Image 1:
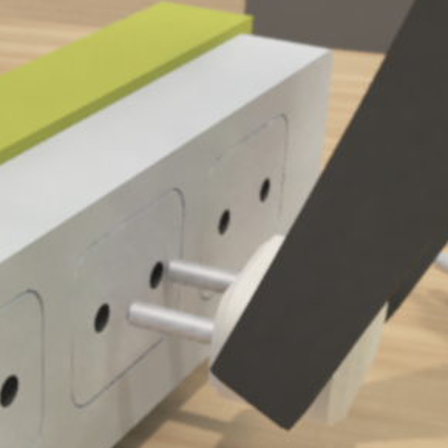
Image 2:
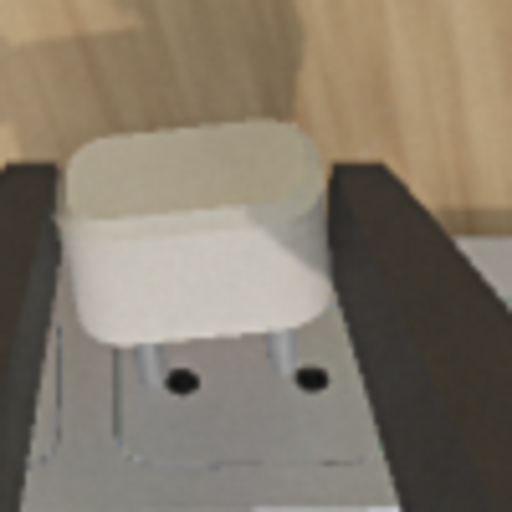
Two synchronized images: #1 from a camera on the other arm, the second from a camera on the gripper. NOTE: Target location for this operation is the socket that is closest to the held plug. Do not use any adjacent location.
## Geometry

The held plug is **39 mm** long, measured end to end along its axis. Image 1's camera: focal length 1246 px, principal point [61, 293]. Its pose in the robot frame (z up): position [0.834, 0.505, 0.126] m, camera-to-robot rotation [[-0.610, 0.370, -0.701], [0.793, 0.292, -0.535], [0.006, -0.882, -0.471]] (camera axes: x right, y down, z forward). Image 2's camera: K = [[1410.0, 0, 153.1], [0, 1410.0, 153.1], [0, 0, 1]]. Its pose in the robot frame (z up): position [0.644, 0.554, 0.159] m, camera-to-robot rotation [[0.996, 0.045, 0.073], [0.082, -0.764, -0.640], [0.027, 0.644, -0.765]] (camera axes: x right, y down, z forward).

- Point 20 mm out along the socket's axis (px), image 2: [253, 284]
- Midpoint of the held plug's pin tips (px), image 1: [150, 290]
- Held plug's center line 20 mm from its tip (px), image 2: [202, 273]
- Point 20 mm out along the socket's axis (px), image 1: [233, 327]
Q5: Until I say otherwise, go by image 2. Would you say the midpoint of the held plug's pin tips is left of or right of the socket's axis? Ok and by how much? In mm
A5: 4.1 mm left
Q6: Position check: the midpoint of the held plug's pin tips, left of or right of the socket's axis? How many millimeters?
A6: 4.1 mm left
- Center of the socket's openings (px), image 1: [130, 296]
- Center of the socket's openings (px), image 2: [246, 380]
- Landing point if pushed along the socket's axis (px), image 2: [218, 380]
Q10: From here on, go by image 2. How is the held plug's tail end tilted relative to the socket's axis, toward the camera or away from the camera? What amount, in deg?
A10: 1 deg away
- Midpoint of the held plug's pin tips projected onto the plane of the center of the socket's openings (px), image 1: [141, 287]
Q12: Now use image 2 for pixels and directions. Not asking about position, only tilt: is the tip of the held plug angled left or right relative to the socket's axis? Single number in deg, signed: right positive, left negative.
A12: 8
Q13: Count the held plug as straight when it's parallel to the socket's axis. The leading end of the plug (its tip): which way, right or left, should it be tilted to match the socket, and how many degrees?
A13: Left, 8°
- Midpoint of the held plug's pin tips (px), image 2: [218, 372]
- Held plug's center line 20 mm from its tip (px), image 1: [259, 316]
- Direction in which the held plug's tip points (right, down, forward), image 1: [-0.91, -0.22, 0.35]
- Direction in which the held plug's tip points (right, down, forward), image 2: [0.14, 0.77, 0.62]
